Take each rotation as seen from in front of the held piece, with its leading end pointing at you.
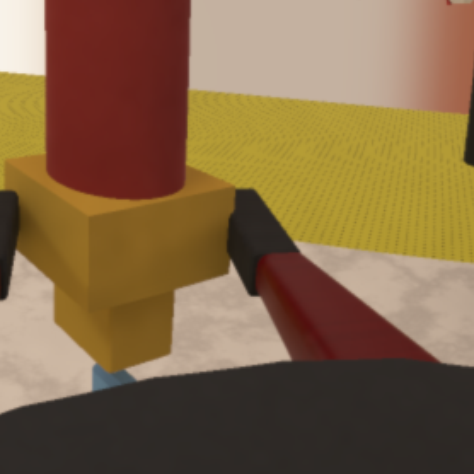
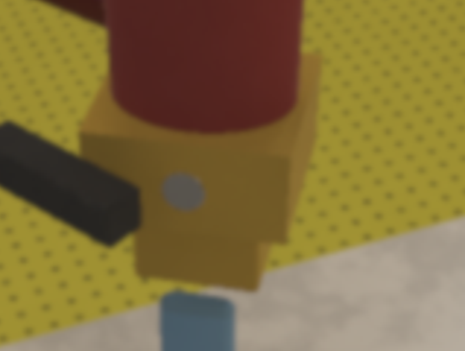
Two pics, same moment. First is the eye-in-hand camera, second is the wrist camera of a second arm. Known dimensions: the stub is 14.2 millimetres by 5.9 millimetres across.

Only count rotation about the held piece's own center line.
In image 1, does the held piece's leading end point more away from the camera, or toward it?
Away
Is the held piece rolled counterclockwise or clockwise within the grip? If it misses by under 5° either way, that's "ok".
Clockwise
